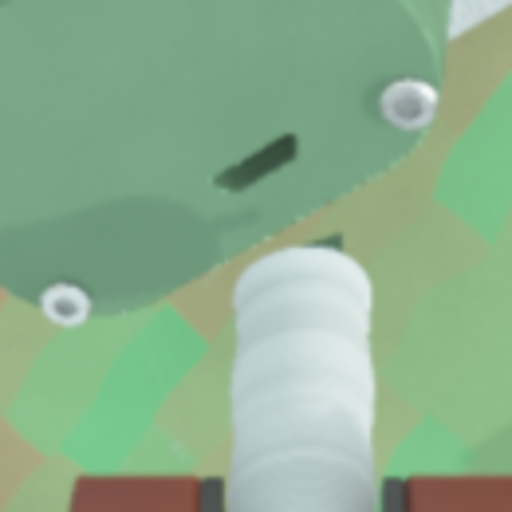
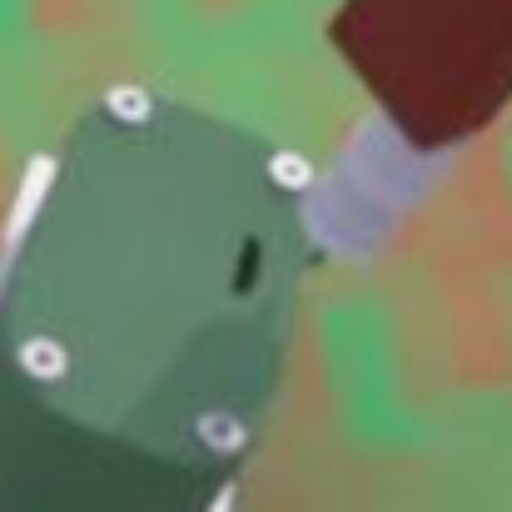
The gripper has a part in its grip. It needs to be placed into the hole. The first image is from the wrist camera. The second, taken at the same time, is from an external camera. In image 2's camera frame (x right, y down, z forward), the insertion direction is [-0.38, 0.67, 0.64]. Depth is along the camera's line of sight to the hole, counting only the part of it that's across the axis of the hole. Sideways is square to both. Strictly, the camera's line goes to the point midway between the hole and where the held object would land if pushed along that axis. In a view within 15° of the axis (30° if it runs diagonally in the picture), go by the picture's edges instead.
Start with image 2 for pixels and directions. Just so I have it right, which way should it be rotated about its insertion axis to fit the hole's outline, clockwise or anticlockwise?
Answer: Anticlockwise
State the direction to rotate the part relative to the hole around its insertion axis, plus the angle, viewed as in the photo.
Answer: counterclockwise, 11°
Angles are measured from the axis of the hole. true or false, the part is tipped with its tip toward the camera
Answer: true
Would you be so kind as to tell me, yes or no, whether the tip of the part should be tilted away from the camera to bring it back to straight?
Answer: Yes
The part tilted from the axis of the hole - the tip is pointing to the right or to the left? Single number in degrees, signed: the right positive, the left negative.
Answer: -6
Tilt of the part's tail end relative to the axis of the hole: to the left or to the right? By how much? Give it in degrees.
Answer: right, 6°
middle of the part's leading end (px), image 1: x=302, y=253
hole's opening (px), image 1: x=257, y=166
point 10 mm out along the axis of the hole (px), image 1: x=242, y=231
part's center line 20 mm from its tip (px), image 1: x=302, y=409
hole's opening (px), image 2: x=248, y=265
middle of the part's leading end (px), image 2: x=319, y=250
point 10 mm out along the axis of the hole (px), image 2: x=277, y=215
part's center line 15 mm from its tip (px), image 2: x=380, y=176
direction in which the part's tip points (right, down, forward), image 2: [-0.50, 0.65, 0.58]
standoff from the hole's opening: 6.3 mm
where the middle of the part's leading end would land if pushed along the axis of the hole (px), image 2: x=301, y=281
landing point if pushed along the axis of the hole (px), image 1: x=310, y=212
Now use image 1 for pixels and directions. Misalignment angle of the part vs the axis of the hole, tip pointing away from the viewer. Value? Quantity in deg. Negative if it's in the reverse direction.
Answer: -2
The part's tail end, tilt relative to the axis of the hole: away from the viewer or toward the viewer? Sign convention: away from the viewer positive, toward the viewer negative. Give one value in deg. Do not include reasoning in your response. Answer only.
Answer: 2
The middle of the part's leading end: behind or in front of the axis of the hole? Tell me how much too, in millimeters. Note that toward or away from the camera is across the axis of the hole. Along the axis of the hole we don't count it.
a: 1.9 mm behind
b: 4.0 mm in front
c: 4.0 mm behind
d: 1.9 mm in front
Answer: c
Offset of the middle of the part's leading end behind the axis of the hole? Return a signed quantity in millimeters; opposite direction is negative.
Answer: 4.0
